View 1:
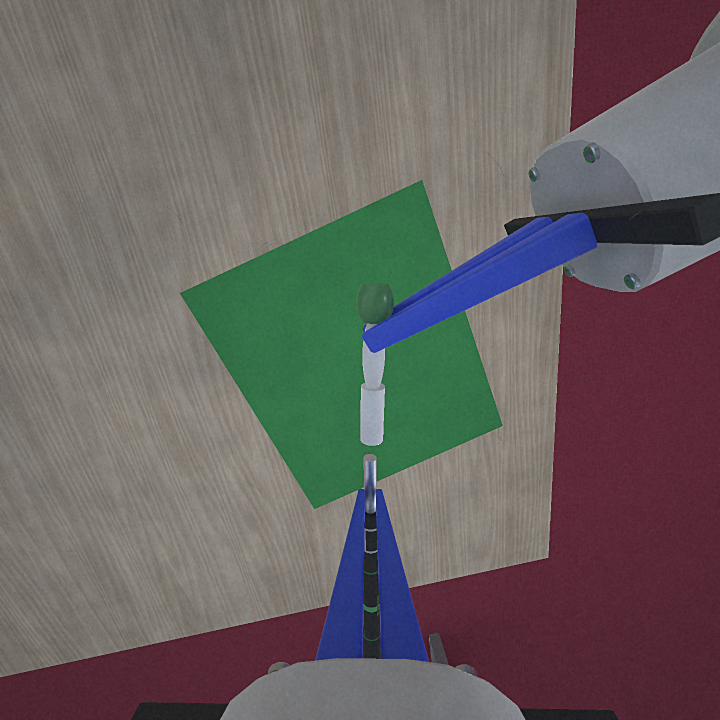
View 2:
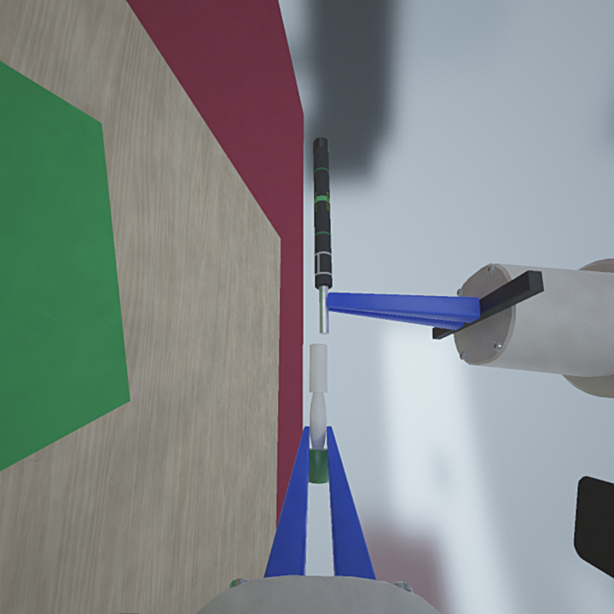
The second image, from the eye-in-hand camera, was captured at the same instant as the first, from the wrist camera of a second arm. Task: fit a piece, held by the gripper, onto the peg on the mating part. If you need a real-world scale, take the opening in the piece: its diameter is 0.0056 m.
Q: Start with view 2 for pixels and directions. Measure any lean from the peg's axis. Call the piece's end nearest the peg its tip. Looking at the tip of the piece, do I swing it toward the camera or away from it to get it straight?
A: Toward
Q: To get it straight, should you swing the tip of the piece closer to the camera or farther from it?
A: closer
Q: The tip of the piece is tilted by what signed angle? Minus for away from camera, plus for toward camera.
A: -2°
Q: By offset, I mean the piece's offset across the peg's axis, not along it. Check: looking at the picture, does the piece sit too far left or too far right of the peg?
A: Too far left
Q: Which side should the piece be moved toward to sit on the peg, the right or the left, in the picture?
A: right
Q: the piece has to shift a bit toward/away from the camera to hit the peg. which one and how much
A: away, 0.8 mm
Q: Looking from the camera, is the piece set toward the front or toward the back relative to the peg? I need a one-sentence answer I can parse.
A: It is set toward the front.
